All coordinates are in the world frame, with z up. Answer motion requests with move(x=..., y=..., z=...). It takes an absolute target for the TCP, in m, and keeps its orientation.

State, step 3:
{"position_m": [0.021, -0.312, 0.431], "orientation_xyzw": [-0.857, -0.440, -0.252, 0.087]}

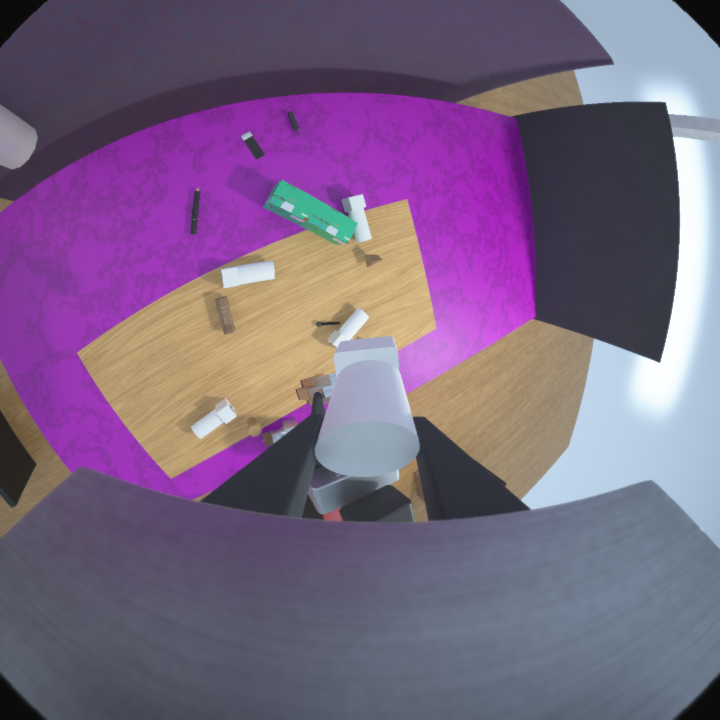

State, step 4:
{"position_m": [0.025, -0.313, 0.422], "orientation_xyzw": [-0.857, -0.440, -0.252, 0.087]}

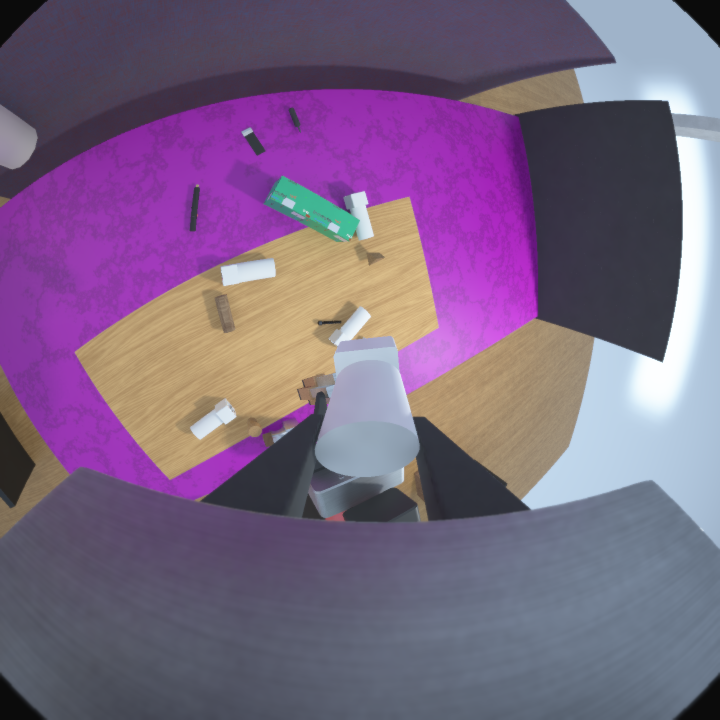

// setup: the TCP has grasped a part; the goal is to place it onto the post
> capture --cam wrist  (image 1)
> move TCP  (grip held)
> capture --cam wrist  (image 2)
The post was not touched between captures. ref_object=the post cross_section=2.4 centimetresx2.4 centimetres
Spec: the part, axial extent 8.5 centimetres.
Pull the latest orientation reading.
[-0.857, -0.440, -0.252, 0.087]
